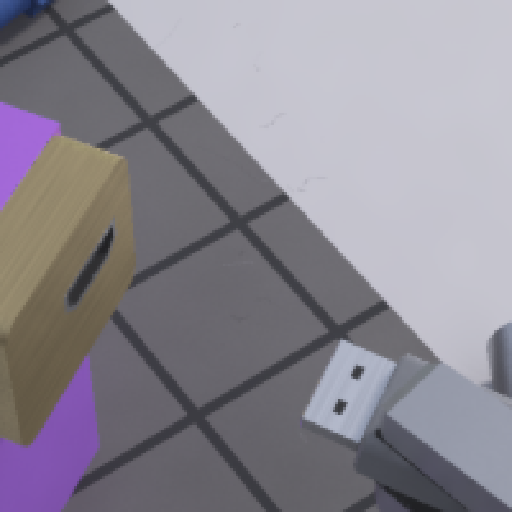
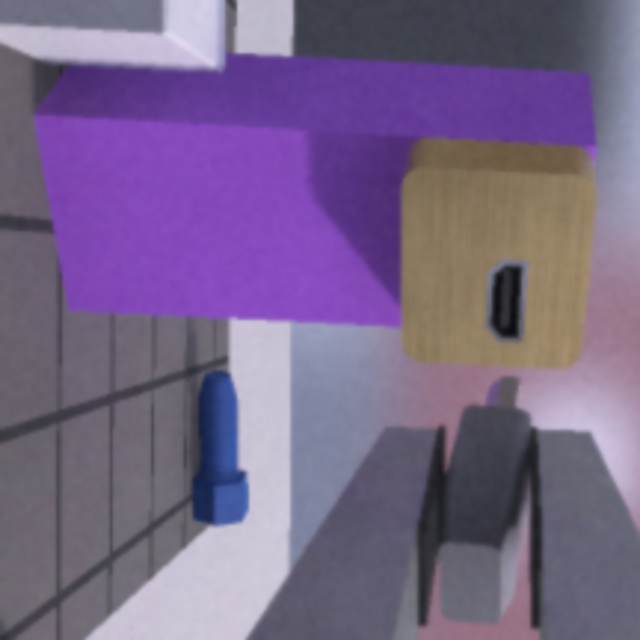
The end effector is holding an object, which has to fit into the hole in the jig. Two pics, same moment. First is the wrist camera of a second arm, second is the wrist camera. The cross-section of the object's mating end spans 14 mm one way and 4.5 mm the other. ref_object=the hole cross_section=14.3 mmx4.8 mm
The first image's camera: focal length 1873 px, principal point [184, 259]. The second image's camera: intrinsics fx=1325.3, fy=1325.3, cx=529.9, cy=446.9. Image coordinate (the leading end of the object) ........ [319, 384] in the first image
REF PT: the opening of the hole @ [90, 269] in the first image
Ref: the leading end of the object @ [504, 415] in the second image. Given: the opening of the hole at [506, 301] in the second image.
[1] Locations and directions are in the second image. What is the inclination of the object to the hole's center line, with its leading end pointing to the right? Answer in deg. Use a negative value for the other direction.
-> 6

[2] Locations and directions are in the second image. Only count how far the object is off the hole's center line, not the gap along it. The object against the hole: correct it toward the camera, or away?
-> away

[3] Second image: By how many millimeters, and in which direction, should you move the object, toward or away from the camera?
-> 4.6 mm away from the camera

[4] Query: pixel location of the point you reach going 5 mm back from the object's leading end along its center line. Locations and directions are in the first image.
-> [351, 399]

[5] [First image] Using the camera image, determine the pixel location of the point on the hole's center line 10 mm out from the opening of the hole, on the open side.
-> [151, 292]

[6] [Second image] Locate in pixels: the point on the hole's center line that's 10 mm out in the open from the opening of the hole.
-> [505, 333]

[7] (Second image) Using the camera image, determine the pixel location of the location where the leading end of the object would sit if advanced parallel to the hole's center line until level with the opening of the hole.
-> [508, 277]

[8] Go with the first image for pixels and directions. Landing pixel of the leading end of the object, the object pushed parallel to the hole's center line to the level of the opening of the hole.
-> [76, 291]

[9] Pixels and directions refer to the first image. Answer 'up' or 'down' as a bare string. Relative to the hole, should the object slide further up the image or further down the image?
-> up
